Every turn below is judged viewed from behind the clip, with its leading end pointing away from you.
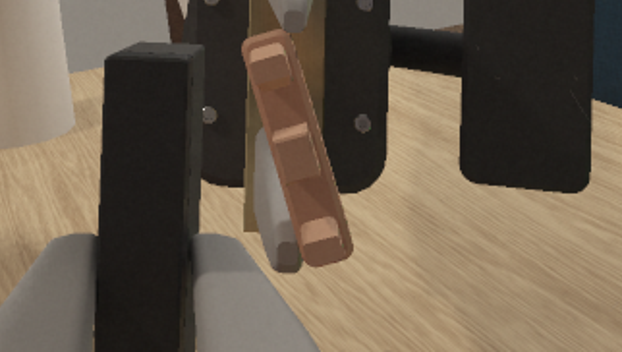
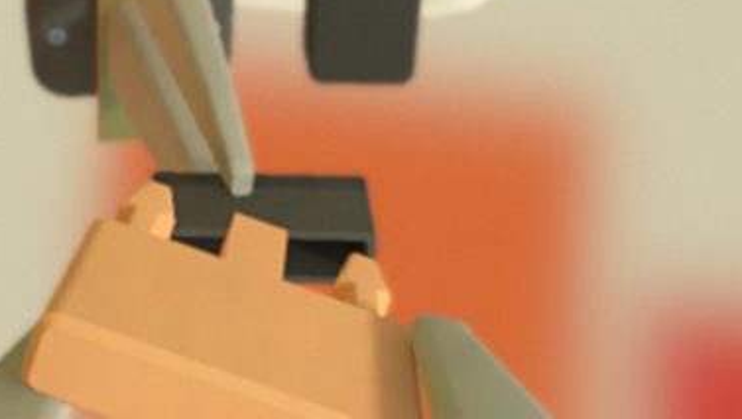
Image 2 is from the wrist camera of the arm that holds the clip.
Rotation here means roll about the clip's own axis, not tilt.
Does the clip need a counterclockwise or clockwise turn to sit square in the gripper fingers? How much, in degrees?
counterclockwise, 18 degrees
